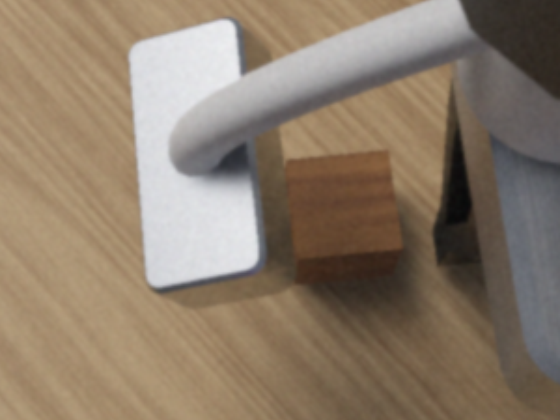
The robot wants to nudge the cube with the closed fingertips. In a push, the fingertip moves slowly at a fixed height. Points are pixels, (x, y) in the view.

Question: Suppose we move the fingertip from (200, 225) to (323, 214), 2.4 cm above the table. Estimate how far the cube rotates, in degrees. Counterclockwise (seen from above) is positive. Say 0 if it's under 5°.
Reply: 0
